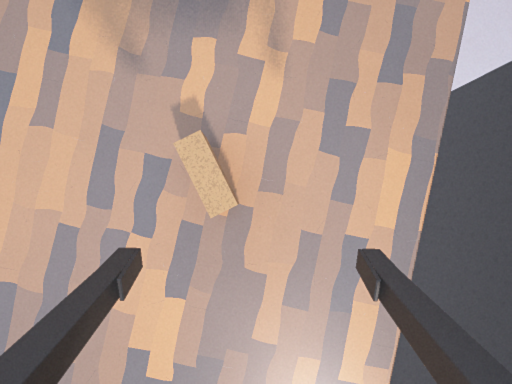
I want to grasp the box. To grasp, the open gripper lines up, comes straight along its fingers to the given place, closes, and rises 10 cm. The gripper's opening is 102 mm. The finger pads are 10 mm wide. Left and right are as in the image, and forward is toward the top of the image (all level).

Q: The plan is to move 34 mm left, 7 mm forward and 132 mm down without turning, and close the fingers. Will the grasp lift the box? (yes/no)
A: no

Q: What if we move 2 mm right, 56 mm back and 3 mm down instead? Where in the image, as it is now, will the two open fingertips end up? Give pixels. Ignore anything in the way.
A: (149, 371) and (359, 370)

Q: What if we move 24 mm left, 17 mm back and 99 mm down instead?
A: (152, 253) and (284, 254)

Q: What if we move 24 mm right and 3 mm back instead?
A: (193, 264) and (406, 265)

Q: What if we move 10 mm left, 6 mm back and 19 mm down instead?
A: (134, 262) and (326, 263)

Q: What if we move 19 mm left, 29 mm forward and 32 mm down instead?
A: (125, 196) and (305, 197)

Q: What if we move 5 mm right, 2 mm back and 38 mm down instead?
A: (172, 248) and (345, 249)

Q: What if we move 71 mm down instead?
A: (175, 237) and (323, 237)

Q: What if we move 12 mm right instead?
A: (167, 257) and (381, 258)
